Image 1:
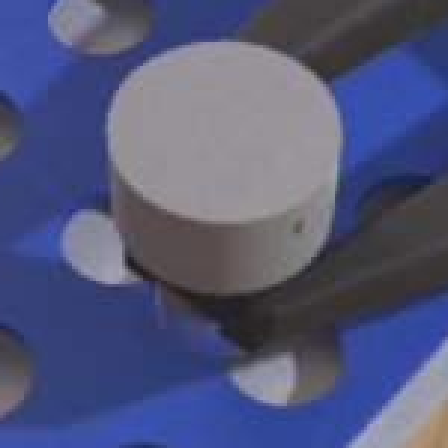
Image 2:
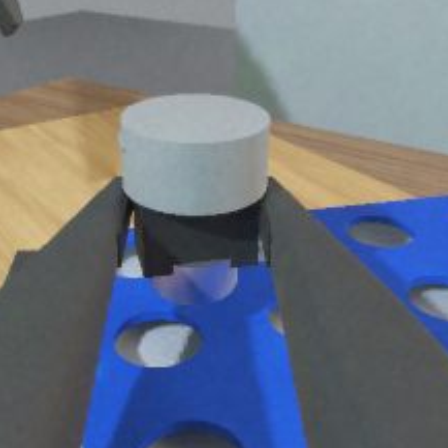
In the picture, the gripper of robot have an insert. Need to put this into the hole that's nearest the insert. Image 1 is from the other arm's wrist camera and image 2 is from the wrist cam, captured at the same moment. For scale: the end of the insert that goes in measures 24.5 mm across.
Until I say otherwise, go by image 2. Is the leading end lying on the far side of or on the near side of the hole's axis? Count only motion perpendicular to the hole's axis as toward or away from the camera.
far side
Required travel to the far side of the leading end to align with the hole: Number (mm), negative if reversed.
-9
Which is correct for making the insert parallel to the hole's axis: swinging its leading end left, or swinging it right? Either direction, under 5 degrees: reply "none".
none
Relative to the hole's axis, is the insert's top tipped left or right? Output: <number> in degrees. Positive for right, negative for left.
0
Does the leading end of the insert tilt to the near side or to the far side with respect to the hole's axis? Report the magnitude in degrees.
1 degree to the far side
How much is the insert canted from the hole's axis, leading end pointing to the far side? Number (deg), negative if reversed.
1
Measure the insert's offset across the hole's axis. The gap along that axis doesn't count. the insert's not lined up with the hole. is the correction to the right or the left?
to the left
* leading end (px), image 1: (219, 307)
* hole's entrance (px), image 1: (284, 352)
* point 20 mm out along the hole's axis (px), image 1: (289, 294)
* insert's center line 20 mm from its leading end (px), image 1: (221, 241)
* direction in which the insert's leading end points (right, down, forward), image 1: [-0.03, 0.43, 0.90]
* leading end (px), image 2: (193, 280)
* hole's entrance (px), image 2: (158, 337)
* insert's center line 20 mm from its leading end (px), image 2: (194, 216)
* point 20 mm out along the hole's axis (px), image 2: (157, 273)
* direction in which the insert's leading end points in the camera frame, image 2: [-0.01, 0.95, 0.32]
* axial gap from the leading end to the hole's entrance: 12 mm
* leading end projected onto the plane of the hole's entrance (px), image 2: (193, 317)
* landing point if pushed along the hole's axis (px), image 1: (218, 342)
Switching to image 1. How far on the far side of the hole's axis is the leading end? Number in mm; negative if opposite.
2
